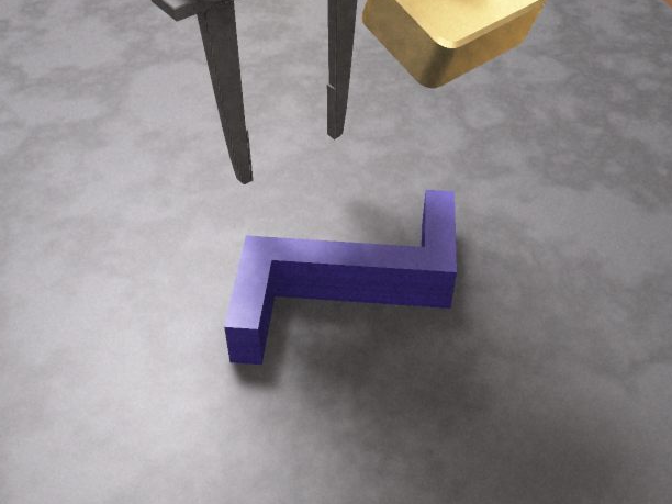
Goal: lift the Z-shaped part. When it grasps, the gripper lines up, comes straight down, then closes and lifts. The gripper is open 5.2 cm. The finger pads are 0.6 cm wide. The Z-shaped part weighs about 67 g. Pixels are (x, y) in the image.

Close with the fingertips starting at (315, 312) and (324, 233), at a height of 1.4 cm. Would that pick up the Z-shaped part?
Yes
